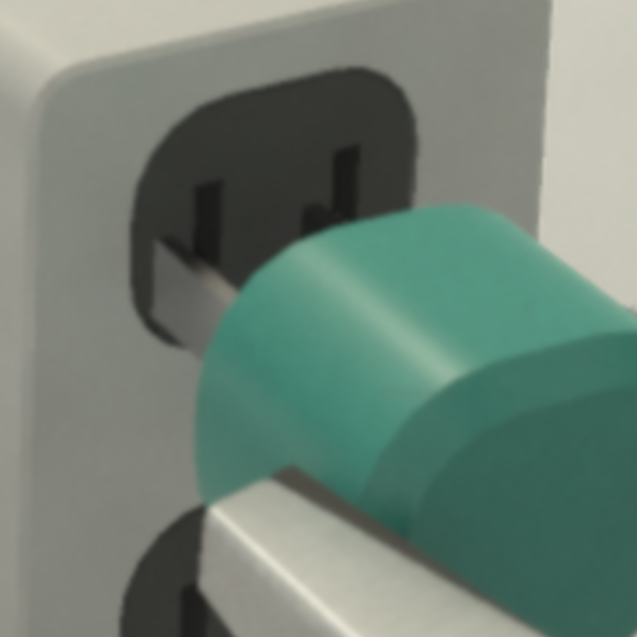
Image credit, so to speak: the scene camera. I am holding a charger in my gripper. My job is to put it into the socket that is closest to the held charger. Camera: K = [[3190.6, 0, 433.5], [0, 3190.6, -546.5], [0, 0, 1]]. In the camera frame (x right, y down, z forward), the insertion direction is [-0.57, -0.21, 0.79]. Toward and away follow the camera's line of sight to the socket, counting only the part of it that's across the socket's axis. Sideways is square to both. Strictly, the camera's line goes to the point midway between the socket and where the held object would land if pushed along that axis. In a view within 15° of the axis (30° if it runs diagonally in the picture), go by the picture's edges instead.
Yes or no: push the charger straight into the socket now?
No. Swing the charger's tail end 2 deg away from the viewer, pivoting on its tip. Shift the charger 4.9 mm toward the top of the picture and 3.0 mm away from the viewer. Then slide it straight in.
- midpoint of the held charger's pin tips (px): (234, 256)
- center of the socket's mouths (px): (277, 207)
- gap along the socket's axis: 2.7 mm
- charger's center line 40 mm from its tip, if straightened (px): (548, 501)
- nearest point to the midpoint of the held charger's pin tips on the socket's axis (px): (296, 221)
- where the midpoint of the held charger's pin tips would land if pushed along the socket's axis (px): (216, 241)
